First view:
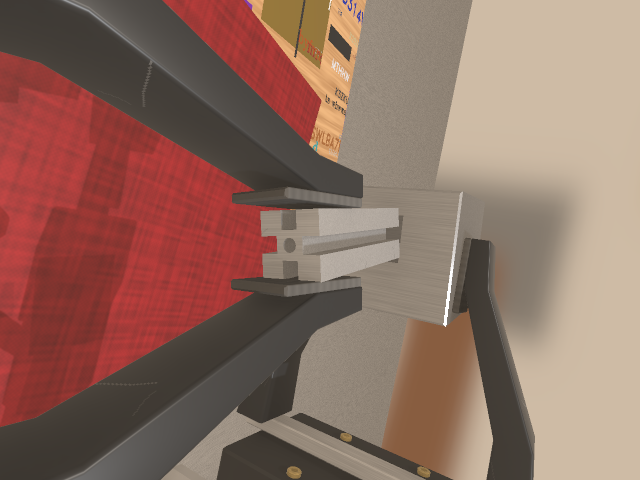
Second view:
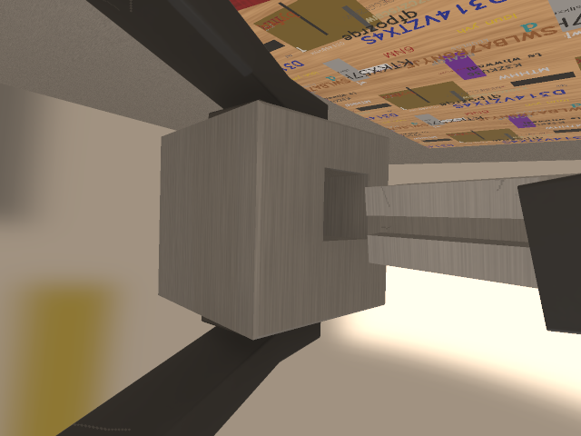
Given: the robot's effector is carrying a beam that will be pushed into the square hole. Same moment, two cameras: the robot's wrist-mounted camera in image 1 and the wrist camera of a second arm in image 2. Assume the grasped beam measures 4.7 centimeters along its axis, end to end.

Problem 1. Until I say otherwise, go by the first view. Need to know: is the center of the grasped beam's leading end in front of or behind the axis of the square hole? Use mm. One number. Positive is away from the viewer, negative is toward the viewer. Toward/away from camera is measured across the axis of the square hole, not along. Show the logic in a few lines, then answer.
The first view: tip at (376, 233), square hole at (378, 236)
The second view: tip at (390, 221), square hole at (347, 205)
Let g be the gap along the axis, d the offset away from the first view's camera, and s the offset downward in the first view
s ≈ -1.2 mm
In the first view it looks 0.7 mm out along the axis: 0.38 g + 0.93 d + 0.01 s = 0.7
In the second view it looks 8.9 mm out along the axis: 0.77 g - 0.05 d - 0.63 s = 8.9
Solving: g = 10.4 mm, d = -3.5 mm
Final answer: -3.5
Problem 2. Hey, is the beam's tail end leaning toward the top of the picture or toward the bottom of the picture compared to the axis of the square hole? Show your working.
Tip at (376, 233)
30 mm back along its center line: (328, 239)
If it were straight, that would be at (328, 232)
The difference has a component of 7.2 px toward the bottom of the picture
At about 4.04 px/mm, that's 7.2 / 4.04 = 1.8 mm
Its tail end leans asin(1.8 / 30) = 3° that way, so its tip points toward the top of the picture
Final answer: Down
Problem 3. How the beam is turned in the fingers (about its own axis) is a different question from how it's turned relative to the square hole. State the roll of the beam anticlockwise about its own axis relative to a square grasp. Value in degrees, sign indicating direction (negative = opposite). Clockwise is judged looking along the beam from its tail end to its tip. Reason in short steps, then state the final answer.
Across its tip, its midline runs from (375, 209) to (376, 256)
Square in the fingers, that would run from (375, 209) to (376, 256)
So it's rolled about 0°
Final answer: 0
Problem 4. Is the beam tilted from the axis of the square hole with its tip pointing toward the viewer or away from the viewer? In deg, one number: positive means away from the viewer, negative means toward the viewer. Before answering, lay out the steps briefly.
If it were straight, the beam would be seen about 23° from end-on
It's seen about 23° from end-on
Its tail end leans 23 - 23 = 0°
Final answer: 0
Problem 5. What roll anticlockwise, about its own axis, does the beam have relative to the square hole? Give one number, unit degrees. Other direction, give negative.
7
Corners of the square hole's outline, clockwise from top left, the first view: (359, 211), (403, 215), (397, 263), (355, 256)
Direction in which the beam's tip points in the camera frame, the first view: [0.52, -0.07, 0.85]
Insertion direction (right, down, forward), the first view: [0.51, -0.01, 0.86]
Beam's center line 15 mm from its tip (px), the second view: (461, 223)
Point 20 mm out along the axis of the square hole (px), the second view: (431, 205)
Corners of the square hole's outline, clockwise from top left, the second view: (324, 167), (368, 174), (367, 239), (322, 241)
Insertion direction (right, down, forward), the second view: [-0.66, -0.02, 0.75]
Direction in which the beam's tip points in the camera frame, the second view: [-0.62, -0.02, 0.78]
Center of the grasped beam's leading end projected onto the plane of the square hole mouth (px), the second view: (351, 219)
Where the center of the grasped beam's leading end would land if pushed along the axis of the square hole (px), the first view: (387, 233)
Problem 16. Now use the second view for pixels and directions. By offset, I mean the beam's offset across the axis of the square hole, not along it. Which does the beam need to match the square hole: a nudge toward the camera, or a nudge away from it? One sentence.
It needs a nudge toward the camera.
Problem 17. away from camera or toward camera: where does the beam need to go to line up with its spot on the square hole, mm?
toward camera, 1.5 mm
